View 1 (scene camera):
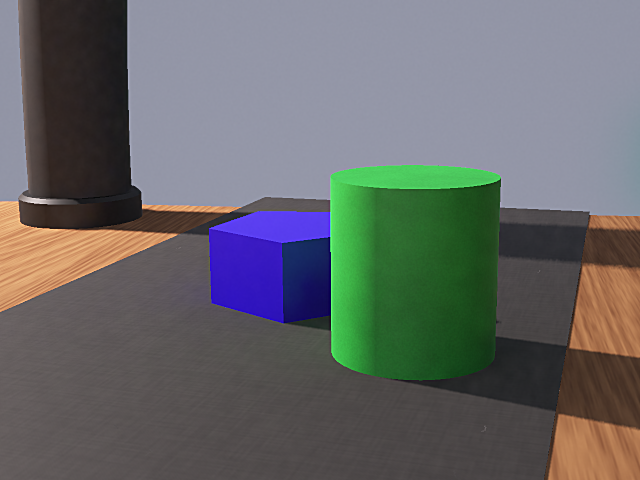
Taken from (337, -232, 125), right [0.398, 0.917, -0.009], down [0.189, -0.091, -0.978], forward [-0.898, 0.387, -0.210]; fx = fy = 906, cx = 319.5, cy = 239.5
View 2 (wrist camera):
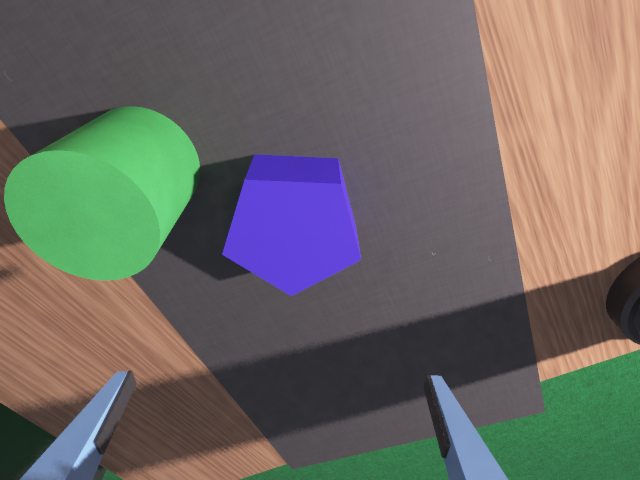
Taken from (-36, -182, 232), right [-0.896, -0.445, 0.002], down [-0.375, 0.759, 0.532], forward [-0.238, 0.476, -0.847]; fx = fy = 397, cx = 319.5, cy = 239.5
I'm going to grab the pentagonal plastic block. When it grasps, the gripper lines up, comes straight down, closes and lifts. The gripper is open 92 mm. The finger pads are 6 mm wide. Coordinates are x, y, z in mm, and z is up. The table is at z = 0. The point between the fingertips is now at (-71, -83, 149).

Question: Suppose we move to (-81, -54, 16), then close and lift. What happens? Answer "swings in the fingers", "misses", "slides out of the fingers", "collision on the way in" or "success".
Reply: success
